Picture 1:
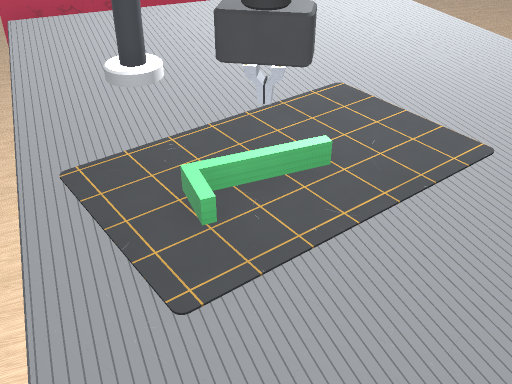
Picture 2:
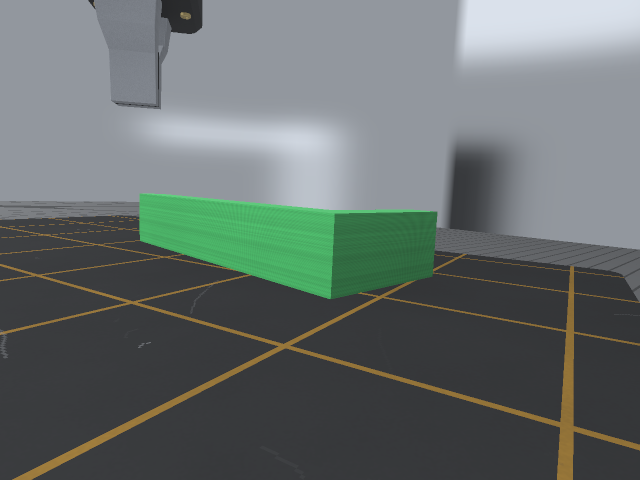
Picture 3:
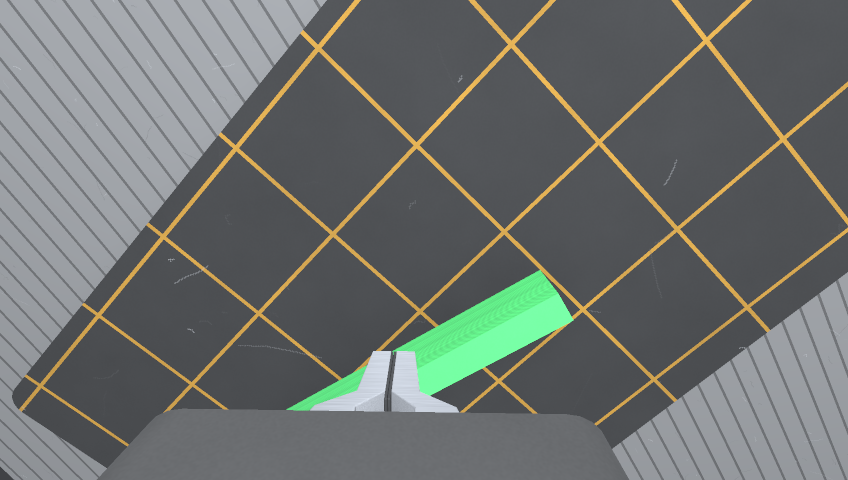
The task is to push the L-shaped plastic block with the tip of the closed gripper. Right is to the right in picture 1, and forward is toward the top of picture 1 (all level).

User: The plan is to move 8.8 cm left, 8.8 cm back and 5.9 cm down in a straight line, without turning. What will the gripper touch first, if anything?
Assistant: The L-shaped plastic block
